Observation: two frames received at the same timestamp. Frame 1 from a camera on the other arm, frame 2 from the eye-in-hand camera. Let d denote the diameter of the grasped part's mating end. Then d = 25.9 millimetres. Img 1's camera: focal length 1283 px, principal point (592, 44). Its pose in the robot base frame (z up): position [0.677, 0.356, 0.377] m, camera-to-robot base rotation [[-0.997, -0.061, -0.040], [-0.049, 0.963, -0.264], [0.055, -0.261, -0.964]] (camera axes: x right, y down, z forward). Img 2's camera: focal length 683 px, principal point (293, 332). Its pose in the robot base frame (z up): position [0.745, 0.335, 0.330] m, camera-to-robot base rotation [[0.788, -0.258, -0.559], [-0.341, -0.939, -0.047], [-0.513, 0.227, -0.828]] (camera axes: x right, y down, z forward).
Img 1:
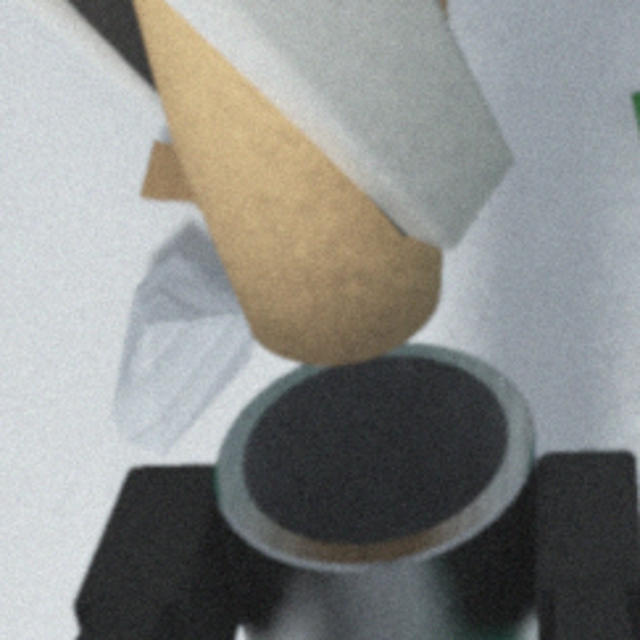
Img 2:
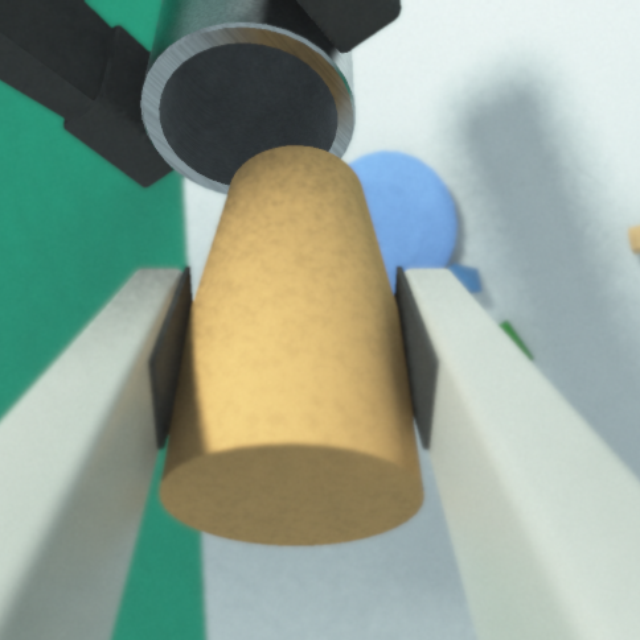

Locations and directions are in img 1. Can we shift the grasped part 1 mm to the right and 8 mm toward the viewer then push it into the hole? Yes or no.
Yes. It's already straight, so go ahead.
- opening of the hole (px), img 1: (377, 441)
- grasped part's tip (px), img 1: (345, 300)
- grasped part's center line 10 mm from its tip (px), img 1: (332, 219)
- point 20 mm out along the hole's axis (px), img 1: (358, 278)
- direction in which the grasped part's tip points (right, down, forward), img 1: [0.04, 0.88, 0.47]
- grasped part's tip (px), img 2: (296, 200)
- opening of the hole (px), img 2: (248, 123)
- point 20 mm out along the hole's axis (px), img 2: (241, 222)
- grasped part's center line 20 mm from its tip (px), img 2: (294, 309)
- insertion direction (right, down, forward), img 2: [0.01, -0.83, 0.56]
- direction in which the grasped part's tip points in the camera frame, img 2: [0.01, -0.81, 0.59]
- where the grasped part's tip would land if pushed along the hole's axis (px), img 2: (296, 144)
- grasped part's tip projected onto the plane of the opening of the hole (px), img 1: (356, 390)
